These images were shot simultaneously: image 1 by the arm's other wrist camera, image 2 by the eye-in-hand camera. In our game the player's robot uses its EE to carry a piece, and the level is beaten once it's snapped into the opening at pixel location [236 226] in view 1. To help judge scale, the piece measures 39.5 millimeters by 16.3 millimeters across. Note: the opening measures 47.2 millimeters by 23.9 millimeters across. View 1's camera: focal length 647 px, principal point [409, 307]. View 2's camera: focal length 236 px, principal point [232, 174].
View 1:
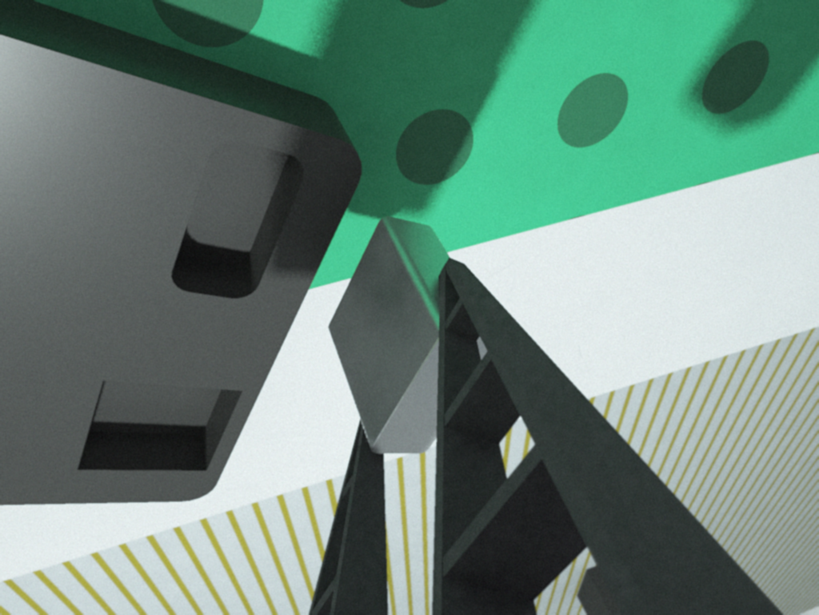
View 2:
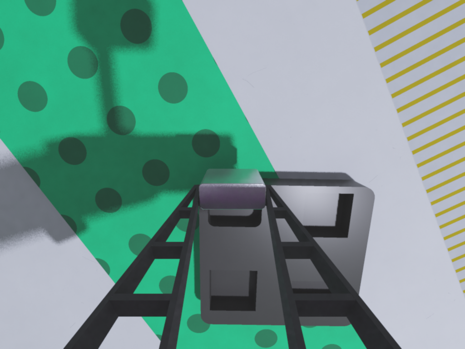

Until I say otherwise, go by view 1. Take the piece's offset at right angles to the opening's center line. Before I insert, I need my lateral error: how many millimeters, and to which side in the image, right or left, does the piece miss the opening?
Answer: 30.3 mm, right
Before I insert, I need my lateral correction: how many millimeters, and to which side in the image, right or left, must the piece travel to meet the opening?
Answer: 30.3 mm, left
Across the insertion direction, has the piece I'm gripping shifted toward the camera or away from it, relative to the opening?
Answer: It has shifted away from the camera.
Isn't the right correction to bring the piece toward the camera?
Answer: Yes
